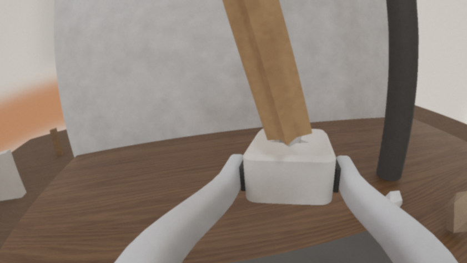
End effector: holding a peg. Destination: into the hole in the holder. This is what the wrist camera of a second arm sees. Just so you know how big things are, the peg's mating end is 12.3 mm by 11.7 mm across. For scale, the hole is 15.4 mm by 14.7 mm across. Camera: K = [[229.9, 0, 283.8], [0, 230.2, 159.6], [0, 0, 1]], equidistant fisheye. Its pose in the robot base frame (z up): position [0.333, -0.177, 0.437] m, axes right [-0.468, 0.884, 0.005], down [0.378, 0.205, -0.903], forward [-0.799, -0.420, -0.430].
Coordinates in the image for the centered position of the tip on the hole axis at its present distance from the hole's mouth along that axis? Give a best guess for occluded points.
[290, 114]

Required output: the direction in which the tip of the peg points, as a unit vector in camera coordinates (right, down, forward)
[0.25, 0.81, 0.53]

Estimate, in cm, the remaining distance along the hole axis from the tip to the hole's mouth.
1.00 cm

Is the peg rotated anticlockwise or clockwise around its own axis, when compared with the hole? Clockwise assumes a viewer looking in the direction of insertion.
Clockwise

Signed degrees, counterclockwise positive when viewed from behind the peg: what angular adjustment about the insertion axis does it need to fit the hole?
+6

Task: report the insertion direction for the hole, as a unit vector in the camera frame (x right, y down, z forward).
[0.00, 0.93, 0.38]

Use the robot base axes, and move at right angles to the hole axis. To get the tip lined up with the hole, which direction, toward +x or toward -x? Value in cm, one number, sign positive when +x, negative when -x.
-2.36

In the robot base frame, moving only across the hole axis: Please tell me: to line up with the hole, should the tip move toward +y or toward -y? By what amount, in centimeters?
-y, 1.17 cm

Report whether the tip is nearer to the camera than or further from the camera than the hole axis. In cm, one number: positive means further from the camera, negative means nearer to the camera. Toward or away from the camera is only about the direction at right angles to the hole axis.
-2.64

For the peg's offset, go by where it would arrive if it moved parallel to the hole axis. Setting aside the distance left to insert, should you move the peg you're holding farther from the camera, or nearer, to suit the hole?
Farther

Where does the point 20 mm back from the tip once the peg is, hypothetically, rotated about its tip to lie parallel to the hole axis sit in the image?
[290, 57]

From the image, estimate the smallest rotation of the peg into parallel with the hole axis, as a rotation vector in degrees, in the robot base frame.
[-8, -16, -1]

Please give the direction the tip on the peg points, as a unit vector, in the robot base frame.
[-0.23, 0.17, -0.96]

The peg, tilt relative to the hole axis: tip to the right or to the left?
Right

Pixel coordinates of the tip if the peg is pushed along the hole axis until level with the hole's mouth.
[289, 167]

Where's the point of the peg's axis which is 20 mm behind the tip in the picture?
[270, 61]

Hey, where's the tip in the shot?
[290, 133]

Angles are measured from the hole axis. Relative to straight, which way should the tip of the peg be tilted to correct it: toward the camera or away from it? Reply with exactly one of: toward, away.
toward

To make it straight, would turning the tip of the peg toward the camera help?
Yes
